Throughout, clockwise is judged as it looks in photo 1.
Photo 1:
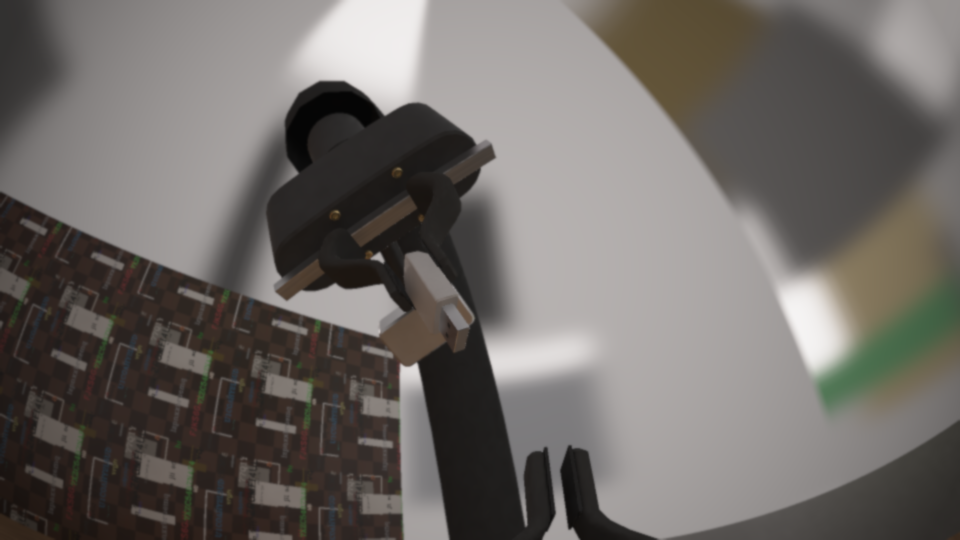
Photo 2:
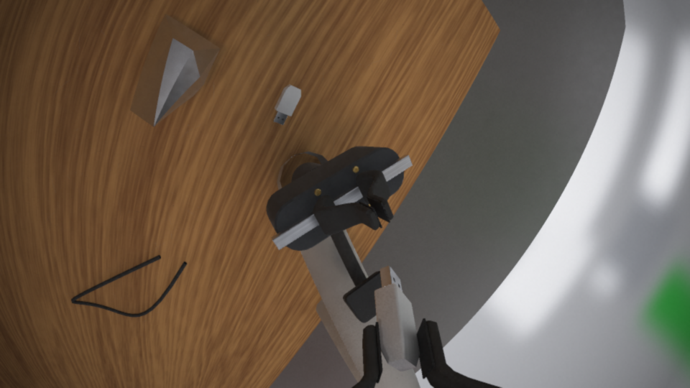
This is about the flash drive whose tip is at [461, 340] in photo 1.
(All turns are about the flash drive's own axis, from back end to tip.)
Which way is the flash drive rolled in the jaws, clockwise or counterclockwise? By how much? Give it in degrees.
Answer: Clockwise, 30.1 degrees

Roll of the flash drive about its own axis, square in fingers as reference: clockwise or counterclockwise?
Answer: Clockwise
